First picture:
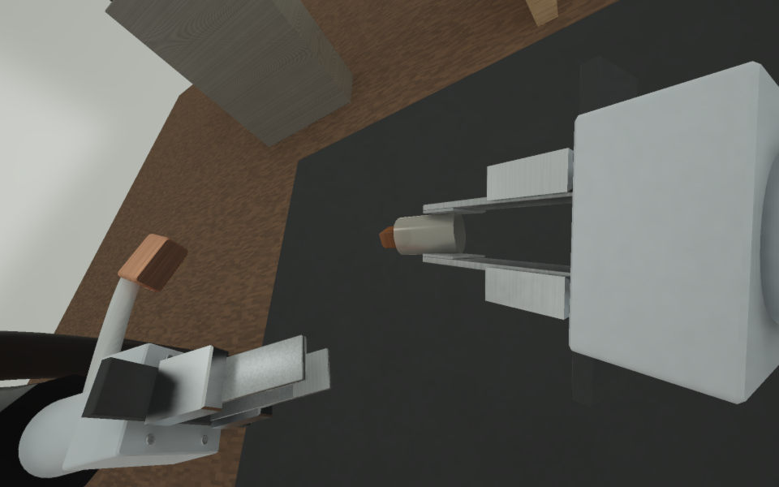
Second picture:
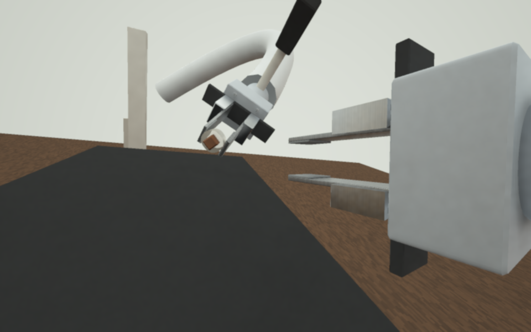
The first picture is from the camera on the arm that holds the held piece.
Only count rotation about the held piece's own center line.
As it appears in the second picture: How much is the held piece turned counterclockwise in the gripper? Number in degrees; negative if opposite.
-22

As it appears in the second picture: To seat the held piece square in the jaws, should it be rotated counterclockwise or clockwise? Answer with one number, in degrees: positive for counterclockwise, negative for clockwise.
22

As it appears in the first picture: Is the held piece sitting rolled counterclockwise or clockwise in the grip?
Counterclockwise

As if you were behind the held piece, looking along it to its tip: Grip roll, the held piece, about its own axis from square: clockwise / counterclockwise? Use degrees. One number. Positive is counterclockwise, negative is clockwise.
22
